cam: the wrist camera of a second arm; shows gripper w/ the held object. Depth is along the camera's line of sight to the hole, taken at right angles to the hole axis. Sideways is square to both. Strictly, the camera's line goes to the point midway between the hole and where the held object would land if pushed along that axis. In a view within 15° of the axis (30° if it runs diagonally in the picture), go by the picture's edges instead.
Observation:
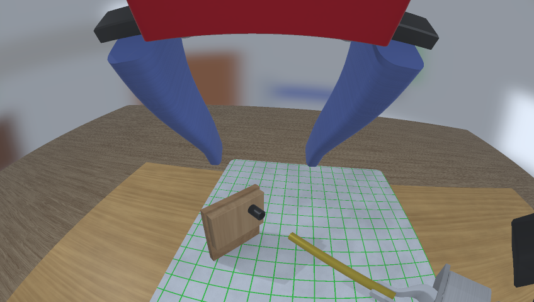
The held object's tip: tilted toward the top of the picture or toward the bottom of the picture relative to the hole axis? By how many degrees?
0 deg
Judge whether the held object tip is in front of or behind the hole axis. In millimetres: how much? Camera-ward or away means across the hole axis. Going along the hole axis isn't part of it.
0.0 mm
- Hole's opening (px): (261, 216)
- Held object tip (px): (290, 235)
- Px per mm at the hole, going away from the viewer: 0.5
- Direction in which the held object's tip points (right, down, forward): [-0.70, -0.31, 0.65]
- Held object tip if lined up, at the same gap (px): (290, 235)
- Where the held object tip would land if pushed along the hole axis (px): (261, 216)
